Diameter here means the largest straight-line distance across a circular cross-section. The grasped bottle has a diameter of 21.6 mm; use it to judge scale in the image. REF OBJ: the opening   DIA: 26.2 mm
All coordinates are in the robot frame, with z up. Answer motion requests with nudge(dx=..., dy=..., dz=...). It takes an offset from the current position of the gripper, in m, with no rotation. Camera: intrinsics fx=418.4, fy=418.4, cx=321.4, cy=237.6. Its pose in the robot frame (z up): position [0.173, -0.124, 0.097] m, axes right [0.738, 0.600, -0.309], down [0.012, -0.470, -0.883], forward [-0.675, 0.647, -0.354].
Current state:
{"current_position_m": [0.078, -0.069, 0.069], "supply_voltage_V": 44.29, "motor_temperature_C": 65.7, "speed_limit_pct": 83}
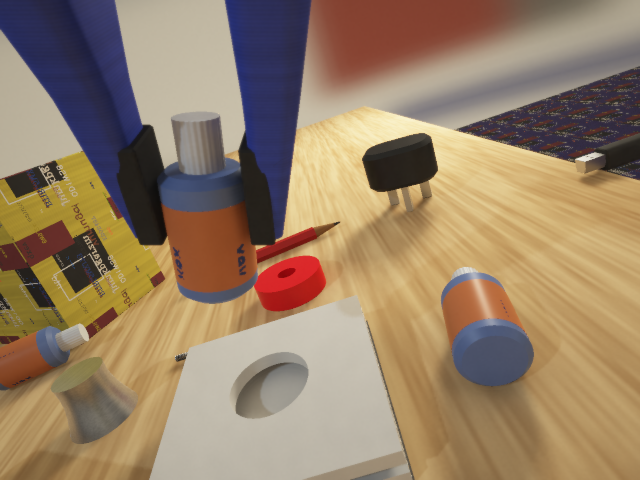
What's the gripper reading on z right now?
0.069 m

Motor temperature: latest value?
65.7 C

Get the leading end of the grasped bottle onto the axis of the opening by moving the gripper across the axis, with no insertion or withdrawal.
nudge(dx=0.001, dy=-0.001, dz=0.000)
